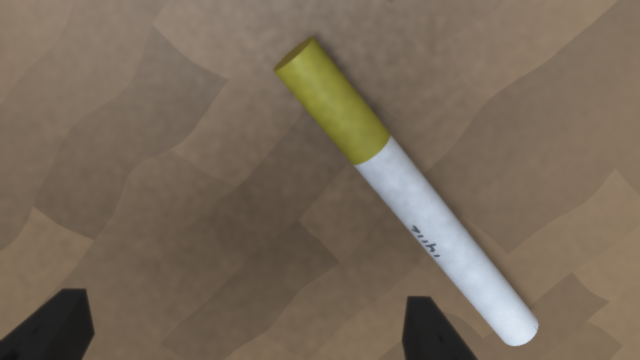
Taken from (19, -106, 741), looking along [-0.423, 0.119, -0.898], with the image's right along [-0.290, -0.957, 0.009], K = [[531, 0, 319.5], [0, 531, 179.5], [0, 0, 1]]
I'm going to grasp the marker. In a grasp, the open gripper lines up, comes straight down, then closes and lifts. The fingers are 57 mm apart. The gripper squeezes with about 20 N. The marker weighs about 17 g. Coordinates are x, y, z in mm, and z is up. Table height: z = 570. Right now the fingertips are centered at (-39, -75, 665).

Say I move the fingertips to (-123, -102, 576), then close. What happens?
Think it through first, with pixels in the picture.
Open fingertips: (339, 307) and (483, 310)
Their height above the table: 6 mm
Way in: a finger hits the marker at (503, 316).
Answer: A finger hits the marker on the way in.
